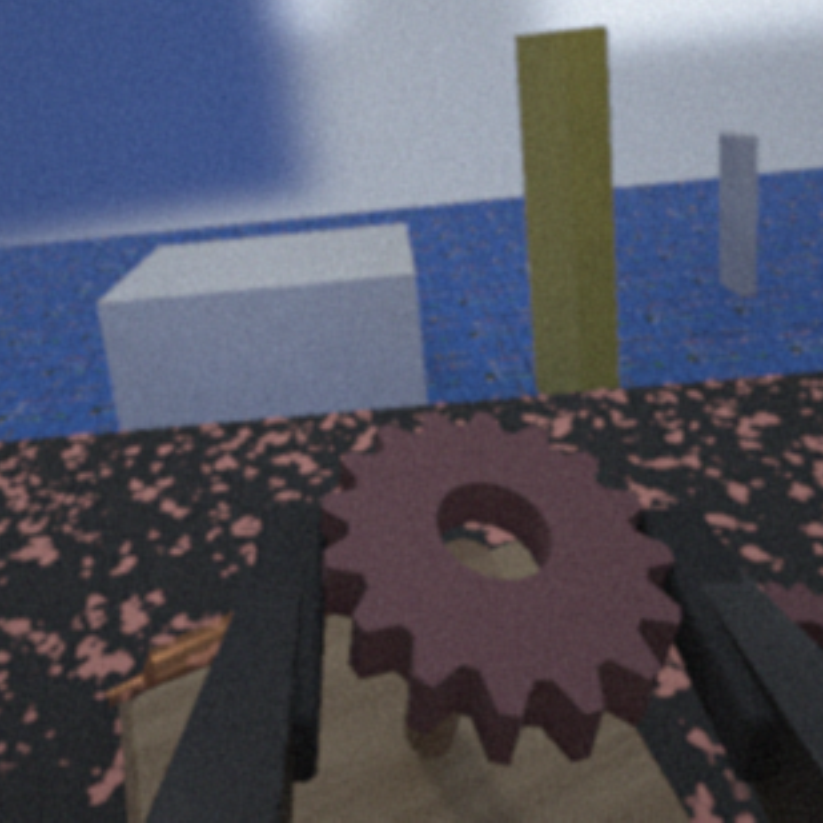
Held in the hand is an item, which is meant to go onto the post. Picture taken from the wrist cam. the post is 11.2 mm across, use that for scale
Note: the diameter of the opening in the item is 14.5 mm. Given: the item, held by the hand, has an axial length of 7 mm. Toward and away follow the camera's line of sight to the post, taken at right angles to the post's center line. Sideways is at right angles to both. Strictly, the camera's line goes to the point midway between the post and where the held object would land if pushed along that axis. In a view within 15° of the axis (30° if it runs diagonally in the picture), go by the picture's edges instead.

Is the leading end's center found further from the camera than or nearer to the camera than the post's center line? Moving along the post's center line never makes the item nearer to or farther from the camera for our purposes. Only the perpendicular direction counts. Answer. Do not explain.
Nearer

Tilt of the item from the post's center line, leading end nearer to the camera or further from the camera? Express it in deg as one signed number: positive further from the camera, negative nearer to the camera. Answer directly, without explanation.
-12
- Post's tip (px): (467, 572)
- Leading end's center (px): (485, 570)
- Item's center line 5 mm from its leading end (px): (490, 541)
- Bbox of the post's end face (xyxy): [434, 539, 500, 608]
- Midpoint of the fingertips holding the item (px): (480, 531)
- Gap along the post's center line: 26 mm
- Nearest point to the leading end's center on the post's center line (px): (490, 478)
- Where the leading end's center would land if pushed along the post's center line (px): (460, 662)
